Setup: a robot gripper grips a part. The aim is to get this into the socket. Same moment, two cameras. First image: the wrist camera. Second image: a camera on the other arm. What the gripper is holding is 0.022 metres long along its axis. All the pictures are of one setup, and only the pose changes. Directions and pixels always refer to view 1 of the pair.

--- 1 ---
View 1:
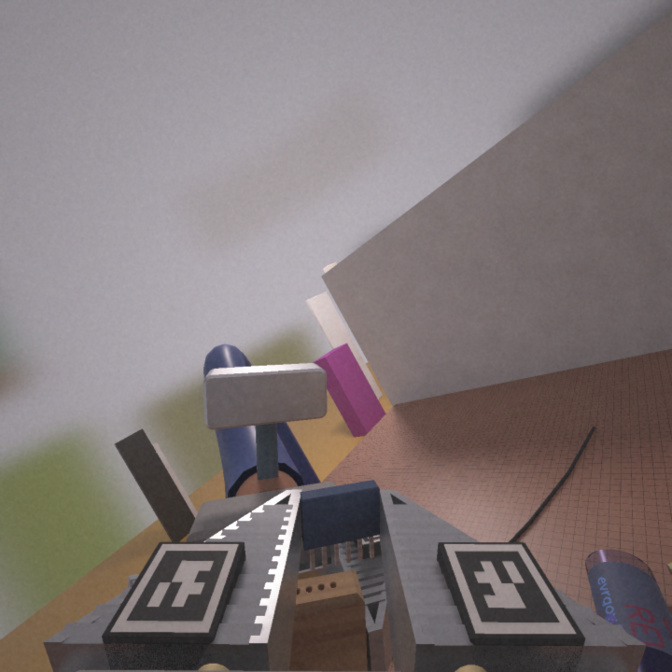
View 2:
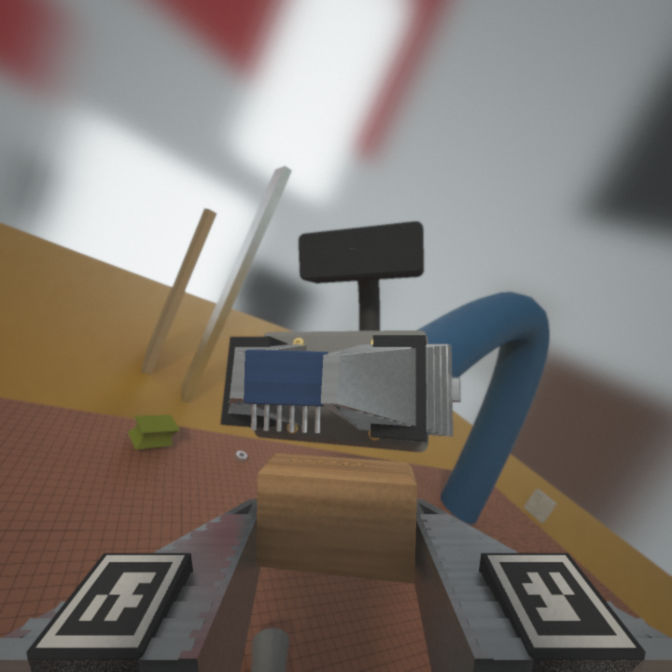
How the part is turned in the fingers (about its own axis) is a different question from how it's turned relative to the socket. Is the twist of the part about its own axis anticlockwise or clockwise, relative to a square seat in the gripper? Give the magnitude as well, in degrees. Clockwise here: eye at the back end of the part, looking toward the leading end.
Anticlockwise, 14°
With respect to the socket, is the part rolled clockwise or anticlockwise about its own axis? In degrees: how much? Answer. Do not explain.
Anticlockwise, 4°
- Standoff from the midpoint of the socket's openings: 7.3 mm

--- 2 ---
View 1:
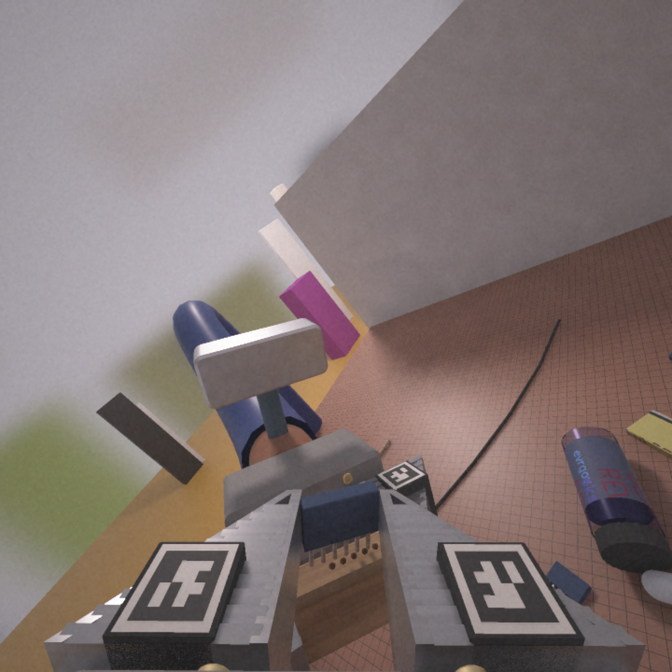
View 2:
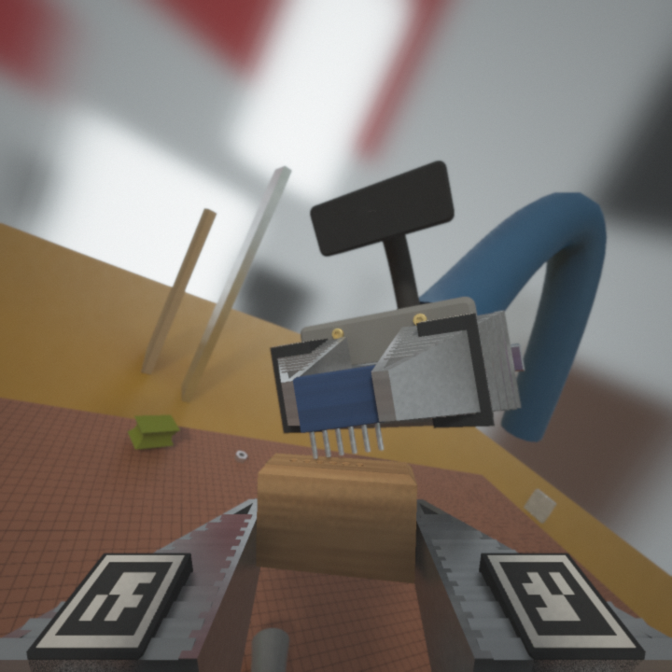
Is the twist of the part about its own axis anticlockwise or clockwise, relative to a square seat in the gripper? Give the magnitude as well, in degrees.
Anticlockwise, 19°
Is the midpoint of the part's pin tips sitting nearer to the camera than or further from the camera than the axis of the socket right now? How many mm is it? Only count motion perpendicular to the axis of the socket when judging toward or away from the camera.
Nearer, 0.8 mm
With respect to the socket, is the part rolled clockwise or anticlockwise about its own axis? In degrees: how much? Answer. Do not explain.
Anticlockwise, 1°
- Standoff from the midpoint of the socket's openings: 2.7 mm

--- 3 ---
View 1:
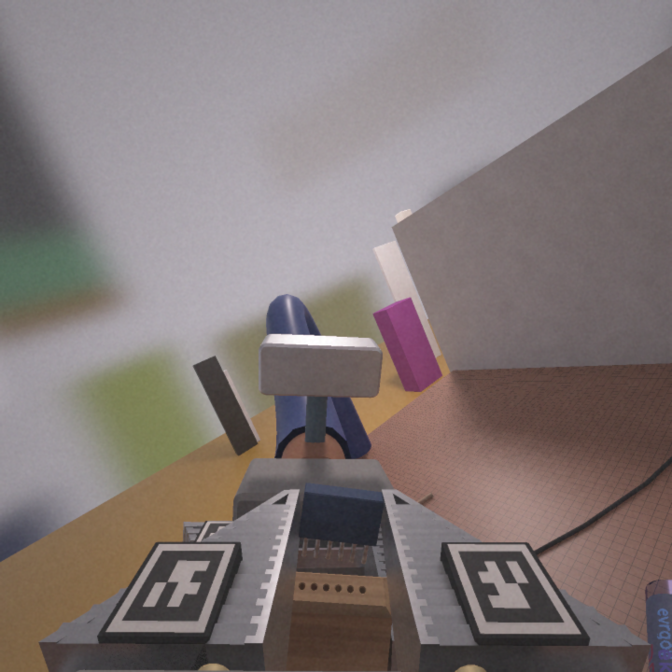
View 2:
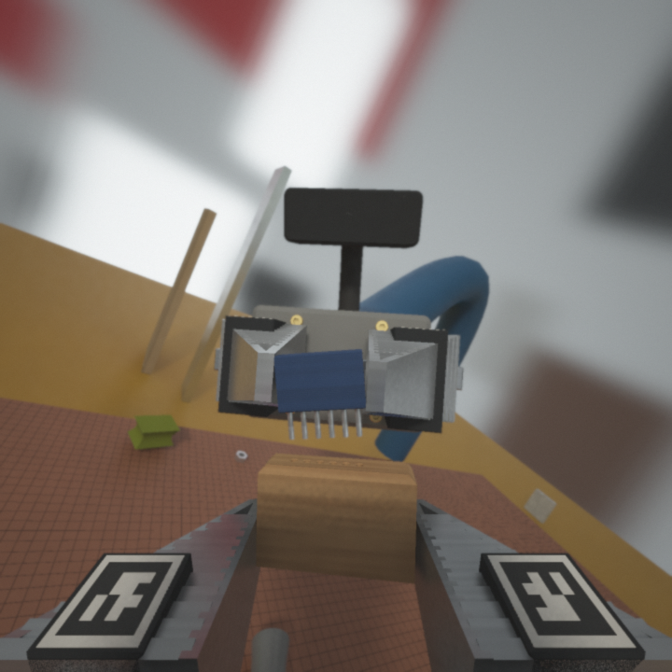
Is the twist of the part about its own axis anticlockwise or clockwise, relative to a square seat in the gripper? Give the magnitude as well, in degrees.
0°
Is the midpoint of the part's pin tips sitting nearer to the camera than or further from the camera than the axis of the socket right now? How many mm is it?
Further, 2.7 mm
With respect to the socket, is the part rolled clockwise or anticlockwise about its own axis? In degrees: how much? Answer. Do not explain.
Anticlockwise, 2°
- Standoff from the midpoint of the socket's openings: 7.5 mm
